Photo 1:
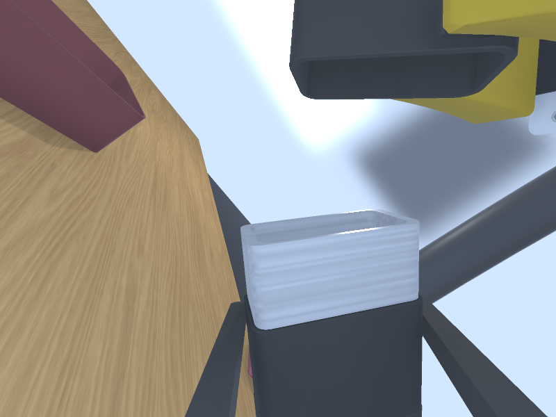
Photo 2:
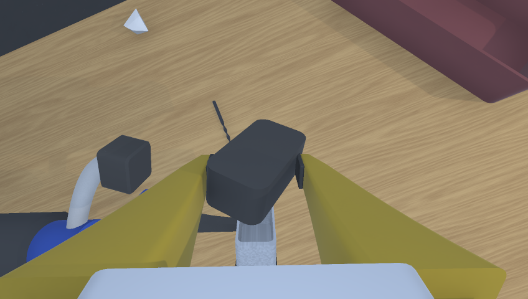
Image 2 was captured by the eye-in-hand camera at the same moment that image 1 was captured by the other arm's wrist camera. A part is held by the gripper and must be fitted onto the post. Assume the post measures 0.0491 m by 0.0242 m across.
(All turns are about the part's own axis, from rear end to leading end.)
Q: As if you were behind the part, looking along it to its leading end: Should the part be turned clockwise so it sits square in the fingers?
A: no
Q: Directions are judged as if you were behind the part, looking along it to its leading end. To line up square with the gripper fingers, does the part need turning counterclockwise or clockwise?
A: counterclockwise
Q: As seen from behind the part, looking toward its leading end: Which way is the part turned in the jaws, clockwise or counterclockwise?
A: clockwise
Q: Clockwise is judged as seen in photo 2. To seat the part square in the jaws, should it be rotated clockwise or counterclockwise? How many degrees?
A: counterclockwise, 29 degrees
